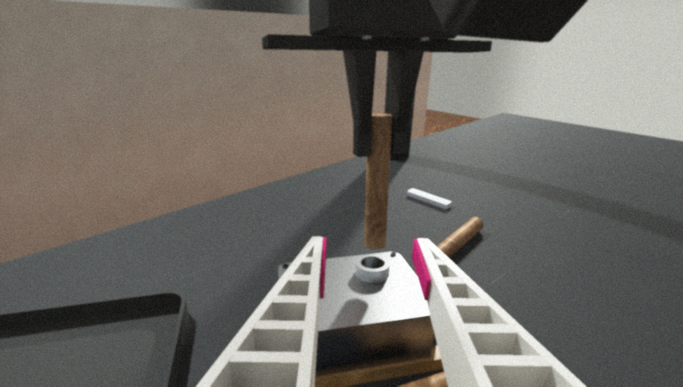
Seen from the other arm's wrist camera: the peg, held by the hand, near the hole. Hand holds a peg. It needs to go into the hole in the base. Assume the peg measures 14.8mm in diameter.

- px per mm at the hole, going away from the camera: 0.7
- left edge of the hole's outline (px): (361, 261)
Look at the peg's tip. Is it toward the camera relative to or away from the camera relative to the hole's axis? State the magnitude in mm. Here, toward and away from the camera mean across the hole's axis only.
0.8 mm toward
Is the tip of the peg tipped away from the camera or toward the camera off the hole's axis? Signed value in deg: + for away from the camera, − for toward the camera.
0
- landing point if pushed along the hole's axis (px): (374, 263)
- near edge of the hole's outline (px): (372, 268)
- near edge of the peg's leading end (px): (375, 249)
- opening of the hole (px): (372, 262)
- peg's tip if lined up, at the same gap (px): (373, 244)
